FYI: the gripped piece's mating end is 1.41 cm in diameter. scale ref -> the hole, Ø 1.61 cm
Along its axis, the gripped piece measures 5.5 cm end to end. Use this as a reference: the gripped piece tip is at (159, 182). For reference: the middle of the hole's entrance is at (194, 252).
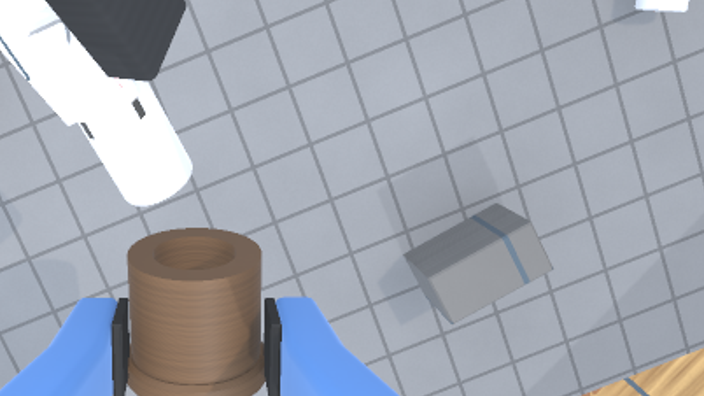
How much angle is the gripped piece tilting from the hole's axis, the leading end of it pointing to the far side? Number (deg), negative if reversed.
12.0
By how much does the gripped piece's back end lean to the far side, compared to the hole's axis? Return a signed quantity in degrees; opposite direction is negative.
-12.0
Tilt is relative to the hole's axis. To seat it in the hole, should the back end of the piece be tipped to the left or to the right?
right
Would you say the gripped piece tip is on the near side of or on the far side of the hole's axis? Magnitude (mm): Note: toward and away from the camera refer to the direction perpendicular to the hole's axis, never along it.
1.6 mm to the far side
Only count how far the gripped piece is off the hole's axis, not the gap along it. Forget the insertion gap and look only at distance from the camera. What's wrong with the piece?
Too far from the camera.
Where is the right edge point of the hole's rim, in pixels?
(236, 251)
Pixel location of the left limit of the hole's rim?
(152, 253)
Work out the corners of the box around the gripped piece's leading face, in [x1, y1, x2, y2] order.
[127, 160, 192, 206]
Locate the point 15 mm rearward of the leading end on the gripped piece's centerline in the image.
(121, 116)
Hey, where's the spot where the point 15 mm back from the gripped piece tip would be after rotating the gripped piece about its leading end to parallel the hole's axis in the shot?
(157, 103)
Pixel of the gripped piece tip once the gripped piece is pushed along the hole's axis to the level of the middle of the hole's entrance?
(161, 249)
